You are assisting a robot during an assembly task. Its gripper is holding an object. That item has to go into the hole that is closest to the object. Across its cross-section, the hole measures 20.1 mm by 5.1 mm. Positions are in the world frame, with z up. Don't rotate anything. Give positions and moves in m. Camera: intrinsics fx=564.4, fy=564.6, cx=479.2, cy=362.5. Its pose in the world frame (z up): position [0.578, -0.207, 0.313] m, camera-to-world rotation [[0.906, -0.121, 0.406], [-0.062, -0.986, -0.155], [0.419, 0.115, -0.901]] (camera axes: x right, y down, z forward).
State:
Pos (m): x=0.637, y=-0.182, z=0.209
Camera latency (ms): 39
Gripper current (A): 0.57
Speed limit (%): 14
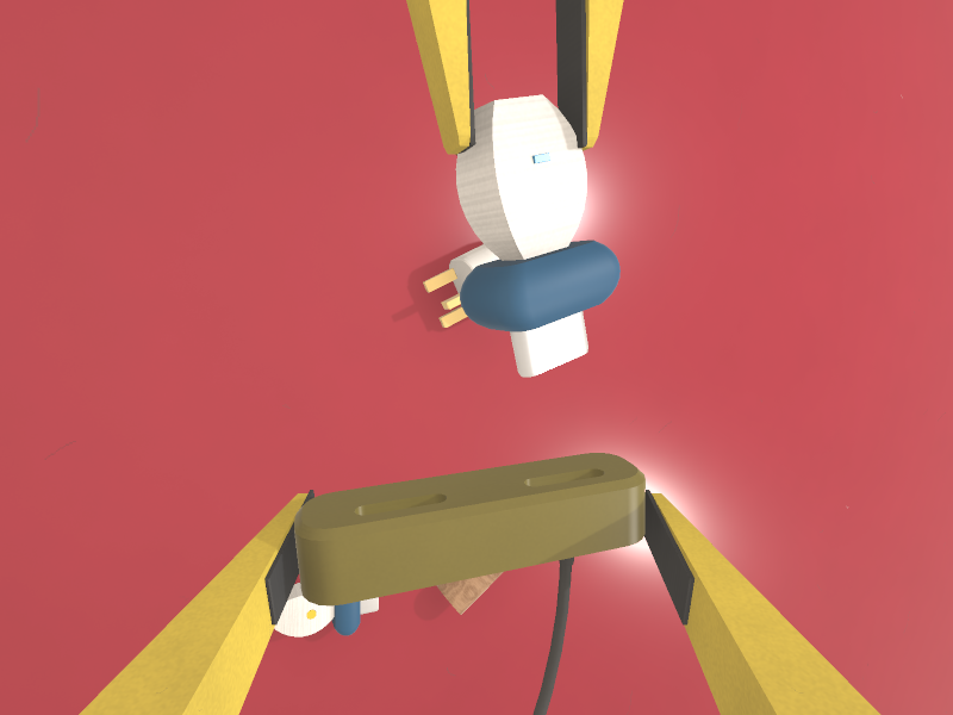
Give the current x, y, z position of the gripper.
x=0.637, y=-0.182, z=0.209
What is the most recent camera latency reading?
39 ms
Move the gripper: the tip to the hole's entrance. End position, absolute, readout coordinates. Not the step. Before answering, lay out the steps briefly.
Now at x=0.637, y=-0.182, z=0.209
Move by x=0.002, y=-0.028, z=-0.001
x: 0.637 + 0.002 = 0.639
y: -0.182 - 0.028 = -0.210
z: 0.209 - 0.001 = 0.208
Answer: x=0.639, y=-0.210, z=0.208
